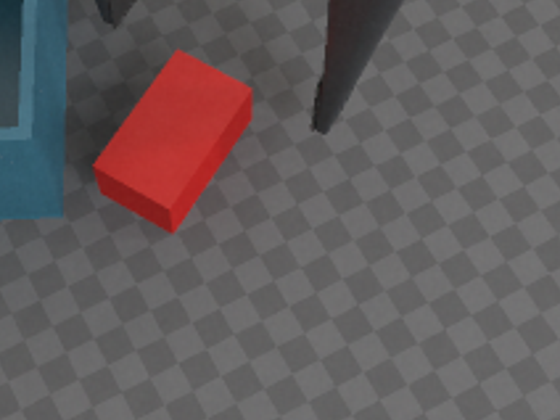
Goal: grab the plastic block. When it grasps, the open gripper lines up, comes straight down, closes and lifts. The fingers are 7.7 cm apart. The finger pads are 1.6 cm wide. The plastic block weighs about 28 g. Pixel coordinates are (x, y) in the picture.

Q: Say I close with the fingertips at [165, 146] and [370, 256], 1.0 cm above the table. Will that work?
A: No
